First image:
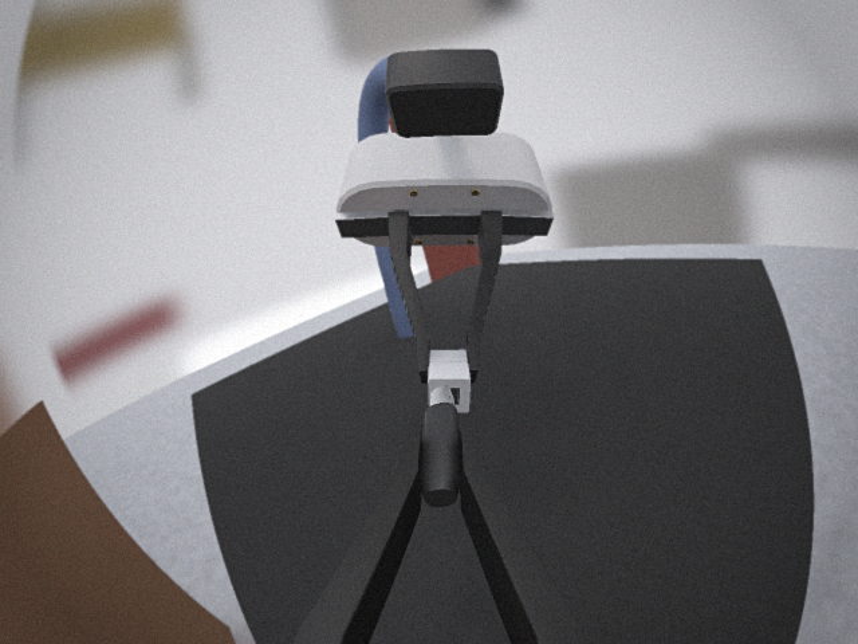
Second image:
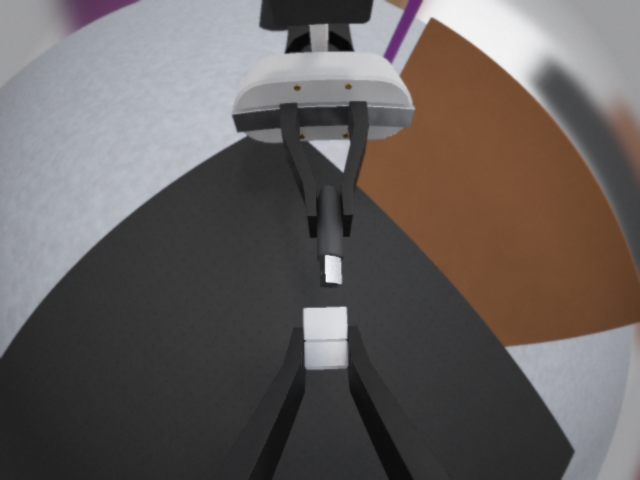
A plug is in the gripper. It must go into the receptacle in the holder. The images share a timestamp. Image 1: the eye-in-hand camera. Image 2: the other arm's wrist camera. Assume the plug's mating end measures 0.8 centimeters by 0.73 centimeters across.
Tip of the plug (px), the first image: (442, 394)
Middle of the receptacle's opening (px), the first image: (449, 396)
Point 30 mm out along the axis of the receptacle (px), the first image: (451, 447)
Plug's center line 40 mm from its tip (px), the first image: (440, 472)
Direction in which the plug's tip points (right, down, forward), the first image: [0.04, -0.40, 0.92]
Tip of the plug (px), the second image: (331, 285)
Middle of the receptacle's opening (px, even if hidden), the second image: (325, 312)
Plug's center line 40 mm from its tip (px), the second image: (329, 206)
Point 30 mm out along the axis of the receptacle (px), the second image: (323, 251)
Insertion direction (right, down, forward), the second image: [0.02, 0.88, -0.48]
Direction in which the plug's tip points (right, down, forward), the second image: [0.01, 0.89, -0.45]
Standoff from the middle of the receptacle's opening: 10 mm
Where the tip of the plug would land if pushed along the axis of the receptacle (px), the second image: (332, 307)
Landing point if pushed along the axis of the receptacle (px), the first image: (442, 380)

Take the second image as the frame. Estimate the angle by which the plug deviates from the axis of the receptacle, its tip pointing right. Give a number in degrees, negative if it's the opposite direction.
-1

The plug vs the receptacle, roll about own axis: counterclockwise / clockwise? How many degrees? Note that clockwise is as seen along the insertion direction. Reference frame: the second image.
Counterclockwise, 18 deg

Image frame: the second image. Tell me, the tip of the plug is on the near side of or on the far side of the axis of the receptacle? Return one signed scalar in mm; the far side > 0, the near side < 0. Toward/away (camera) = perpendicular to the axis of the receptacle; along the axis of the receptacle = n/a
-9

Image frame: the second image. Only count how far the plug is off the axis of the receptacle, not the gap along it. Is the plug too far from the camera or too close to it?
Too close to the camera, by 9 mm.

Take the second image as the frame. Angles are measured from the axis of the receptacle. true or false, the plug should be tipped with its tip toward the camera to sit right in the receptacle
true

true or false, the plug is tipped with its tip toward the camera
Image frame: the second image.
false

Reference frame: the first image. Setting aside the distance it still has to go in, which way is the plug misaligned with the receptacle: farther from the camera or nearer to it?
Nearer

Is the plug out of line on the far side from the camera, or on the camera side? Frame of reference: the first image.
On the camera side, 9 mm.
